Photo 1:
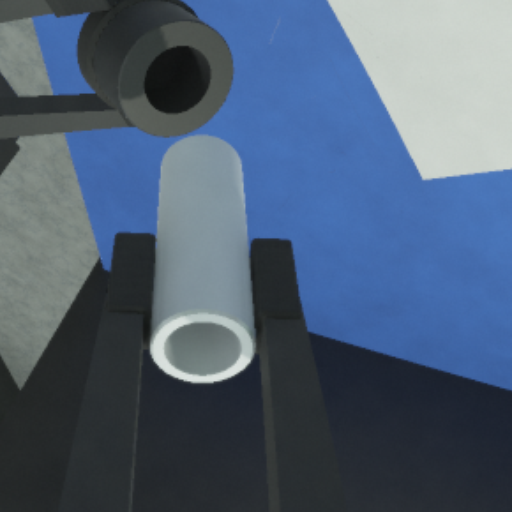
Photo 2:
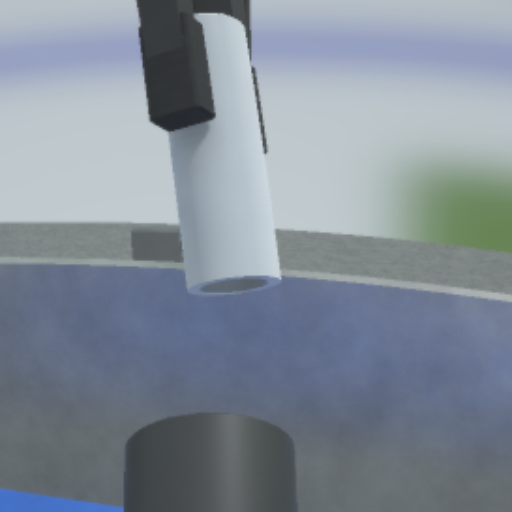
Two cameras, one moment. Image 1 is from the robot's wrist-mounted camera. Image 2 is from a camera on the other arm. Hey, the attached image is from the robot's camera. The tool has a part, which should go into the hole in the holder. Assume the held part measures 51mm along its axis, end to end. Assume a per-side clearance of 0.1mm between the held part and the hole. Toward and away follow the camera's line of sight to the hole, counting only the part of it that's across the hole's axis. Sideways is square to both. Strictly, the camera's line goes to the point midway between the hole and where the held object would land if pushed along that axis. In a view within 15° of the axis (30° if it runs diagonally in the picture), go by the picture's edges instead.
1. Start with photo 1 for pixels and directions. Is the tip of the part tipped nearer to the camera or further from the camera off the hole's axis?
further
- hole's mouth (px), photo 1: [178, 80]
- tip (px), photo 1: [201, 169]
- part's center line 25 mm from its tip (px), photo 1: [202, 245]
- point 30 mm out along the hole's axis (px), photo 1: [237, 130]
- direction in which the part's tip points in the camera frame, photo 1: [0.04, -0.61, 0.79]
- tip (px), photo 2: [234, 285]
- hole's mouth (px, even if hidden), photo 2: [209, 449]
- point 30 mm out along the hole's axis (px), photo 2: [207, 305]
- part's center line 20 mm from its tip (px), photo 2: [220, 180]
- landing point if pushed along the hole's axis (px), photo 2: [239, 424]
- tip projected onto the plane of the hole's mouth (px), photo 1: [151, 119]
